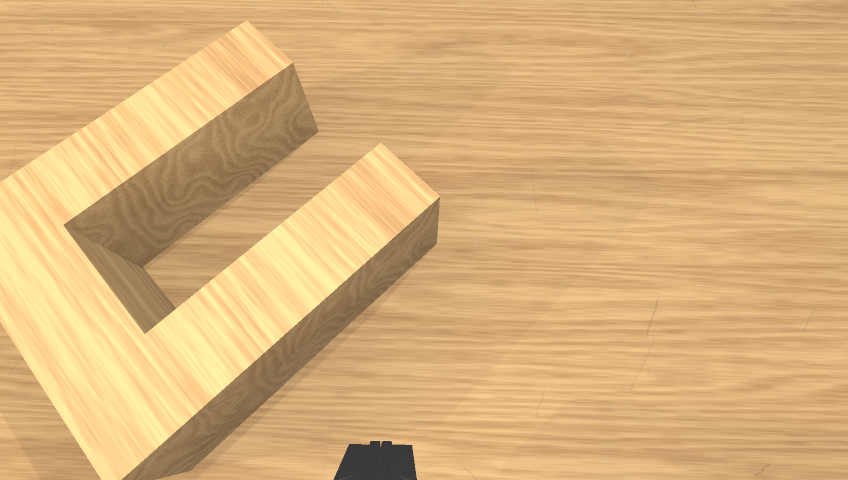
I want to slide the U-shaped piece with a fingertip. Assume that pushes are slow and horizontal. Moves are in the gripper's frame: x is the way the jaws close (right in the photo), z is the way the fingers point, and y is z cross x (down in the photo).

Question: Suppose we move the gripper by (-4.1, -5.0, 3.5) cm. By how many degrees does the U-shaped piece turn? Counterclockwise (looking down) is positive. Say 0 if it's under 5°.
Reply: 17

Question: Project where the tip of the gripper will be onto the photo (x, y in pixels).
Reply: (246, 228)

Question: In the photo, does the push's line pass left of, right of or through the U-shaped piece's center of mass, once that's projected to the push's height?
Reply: Right of it

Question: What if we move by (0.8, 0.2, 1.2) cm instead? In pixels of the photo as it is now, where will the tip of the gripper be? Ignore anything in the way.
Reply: (417, 446)
